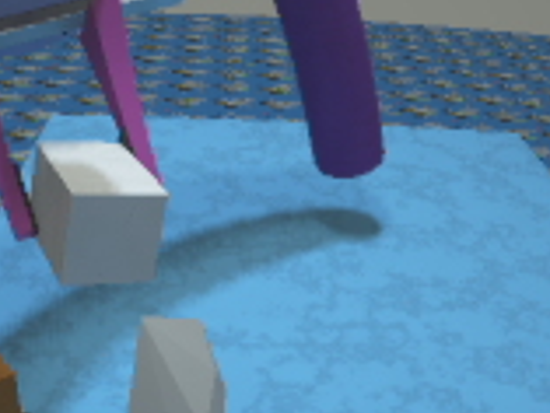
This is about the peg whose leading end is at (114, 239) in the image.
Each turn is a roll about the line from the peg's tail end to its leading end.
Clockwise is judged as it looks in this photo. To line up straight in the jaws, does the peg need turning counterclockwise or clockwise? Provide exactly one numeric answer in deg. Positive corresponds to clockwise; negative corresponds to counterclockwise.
-18
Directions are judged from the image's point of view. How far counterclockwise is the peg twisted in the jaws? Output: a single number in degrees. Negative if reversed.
-18
